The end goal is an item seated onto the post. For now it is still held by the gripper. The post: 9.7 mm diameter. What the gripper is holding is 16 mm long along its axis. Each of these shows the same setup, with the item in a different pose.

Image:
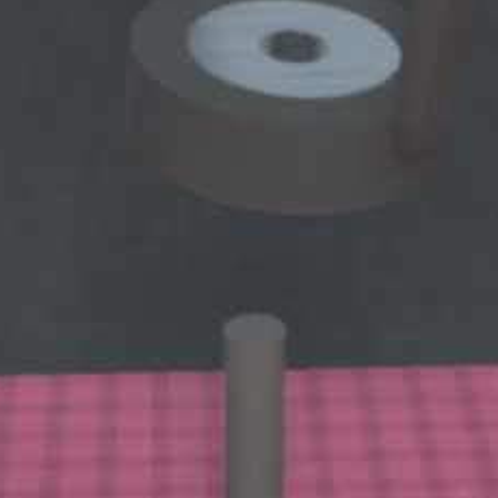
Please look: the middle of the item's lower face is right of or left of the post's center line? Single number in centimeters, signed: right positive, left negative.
0.5
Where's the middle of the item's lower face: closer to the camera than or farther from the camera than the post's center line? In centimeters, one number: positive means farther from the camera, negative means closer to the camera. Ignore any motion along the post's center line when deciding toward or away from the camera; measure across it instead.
0.5
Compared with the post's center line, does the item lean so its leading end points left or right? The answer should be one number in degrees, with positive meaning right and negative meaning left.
-4.2
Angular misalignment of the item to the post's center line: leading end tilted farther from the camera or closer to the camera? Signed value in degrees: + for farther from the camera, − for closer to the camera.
4.5
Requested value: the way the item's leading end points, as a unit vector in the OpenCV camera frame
[-0.09, 0.81, 0.58]

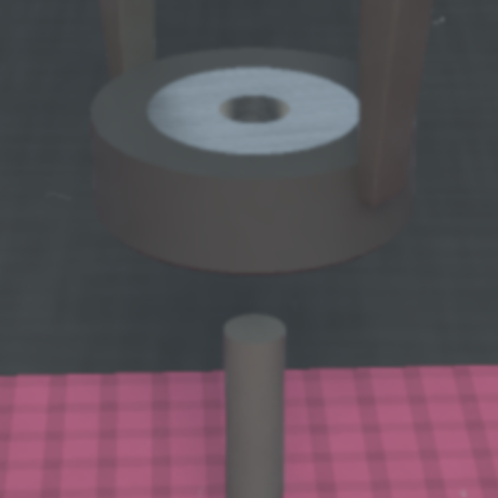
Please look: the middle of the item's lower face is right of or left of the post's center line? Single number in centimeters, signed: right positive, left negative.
0.0
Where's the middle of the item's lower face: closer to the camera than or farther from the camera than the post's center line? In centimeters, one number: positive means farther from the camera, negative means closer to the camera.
0.0
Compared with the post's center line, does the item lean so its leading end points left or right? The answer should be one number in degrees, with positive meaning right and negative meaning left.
0.0
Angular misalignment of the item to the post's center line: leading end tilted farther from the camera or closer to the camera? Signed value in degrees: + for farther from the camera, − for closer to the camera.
0.0
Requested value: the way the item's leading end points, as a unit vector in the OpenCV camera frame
[-0.02, 0.86, 0.52]

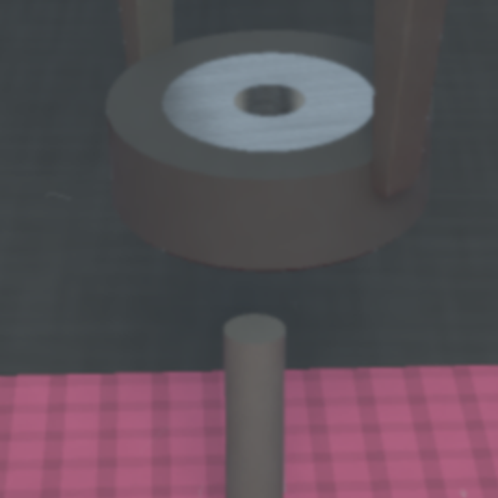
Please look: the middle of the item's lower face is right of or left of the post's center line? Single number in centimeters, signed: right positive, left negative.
0.3
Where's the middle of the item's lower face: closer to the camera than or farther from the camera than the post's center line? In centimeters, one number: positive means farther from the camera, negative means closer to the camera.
0.2
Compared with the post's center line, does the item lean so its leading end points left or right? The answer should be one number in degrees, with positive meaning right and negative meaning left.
1.0
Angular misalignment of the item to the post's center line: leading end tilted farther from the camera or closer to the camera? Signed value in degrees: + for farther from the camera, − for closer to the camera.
3.8
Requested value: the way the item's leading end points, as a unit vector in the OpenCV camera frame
[0.00, 0.82, 0.57]

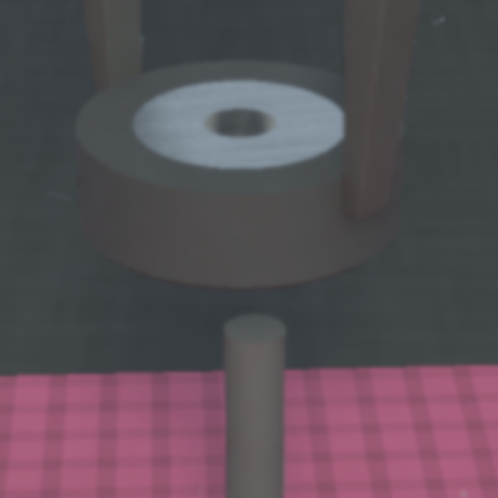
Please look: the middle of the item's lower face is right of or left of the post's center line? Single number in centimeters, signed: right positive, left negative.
-0.2
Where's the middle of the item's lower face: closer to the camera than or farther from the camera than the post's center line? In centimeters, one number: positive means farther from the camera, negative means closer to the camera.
-0.2
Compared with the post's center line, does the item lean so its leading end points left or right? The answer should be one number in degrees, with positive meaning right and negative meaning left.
0.0
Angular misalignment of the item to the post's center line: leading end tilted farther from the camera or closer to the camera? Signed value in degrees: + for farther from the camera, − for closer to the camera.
0.0
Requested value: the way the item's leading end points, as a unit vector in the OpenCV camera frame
[-0.02, 0.86, 0.52]

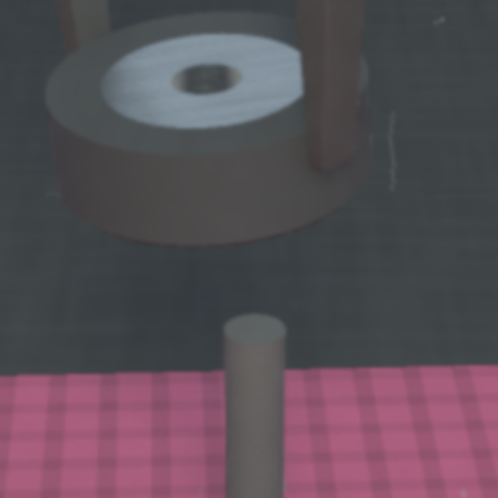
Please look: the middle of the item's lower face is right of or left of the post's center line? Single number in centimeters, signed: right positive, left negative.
-0.6
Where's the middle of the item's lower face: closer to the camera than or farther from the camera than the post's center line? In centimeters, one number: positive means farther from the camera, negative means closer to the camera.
0.6
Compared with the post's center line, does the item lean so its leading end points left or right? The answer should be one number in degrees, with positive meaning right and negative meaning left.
4.0
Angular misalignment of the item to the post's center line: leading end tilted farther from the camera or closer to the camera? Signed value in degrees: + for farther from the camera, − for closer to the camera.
3.1
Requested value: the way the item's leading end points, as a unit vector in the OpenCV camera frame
[0.05, 0.82, 0.56]
